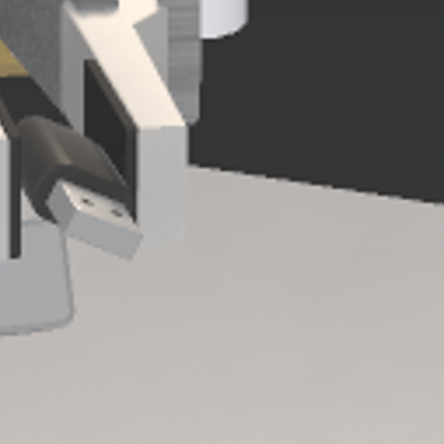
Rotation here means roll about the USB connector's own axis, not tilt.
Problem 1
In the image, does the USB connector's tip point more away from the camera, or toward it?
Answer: Toward
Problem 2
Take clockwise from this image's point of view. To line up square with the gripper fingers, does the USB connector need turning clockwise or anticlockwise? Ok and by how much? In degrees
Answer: 27.6° anticlockwise
